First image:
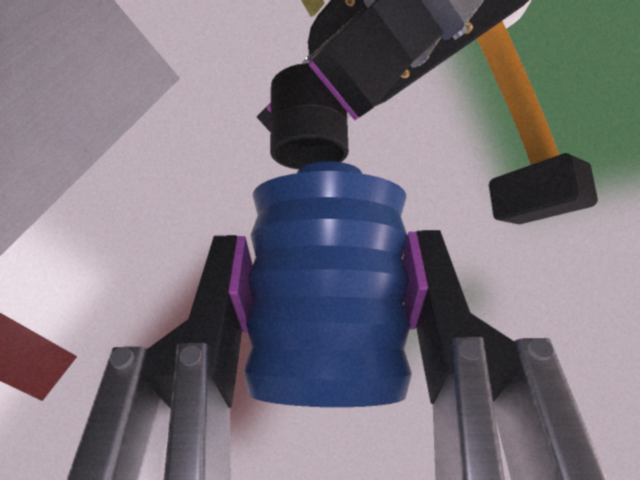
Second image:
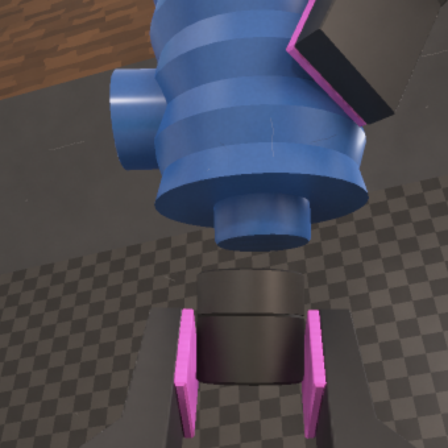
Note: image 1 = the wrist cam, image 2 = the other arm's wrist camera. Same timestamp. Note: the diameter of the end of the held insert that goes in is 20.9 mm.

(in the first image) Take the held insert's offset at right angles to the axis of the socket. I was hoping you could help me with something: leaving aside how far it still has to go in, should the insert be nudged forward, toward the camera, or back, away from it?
forward
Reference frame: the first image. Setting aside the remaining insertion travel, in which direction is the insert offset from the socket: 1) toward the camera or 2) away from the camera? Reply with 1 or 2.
2
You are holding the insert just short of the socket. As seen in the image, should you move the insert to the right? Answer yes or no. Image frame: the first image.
No
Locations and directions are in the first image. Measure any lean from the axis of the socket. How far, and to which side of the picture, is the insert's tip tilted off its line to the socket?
2° to the right
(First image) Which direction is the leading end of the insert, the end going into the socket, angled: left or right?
right
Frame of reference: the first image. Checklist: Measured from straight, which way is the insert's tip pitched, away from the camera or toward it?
The tip is pitched 2° toward the camera.
